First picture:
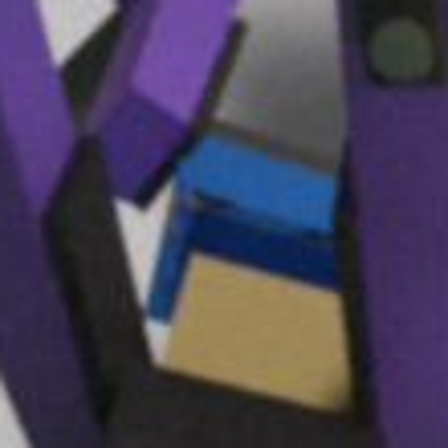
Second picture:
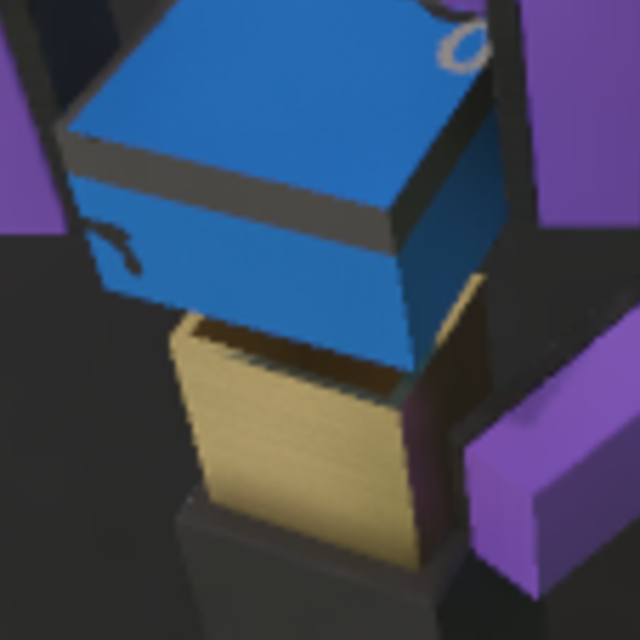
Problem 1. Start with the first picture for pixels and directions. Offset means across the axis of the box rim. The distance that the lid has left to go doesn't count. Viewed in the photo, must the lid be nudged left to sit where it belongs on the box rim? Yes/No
No
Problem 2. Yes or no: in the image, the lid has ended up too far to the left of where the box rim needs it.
Yes
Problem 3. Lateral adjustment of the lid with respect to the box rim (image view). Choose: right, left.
Right
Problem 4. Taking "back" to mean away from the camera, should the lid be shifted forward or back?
forward
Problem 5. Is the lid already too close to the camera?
No
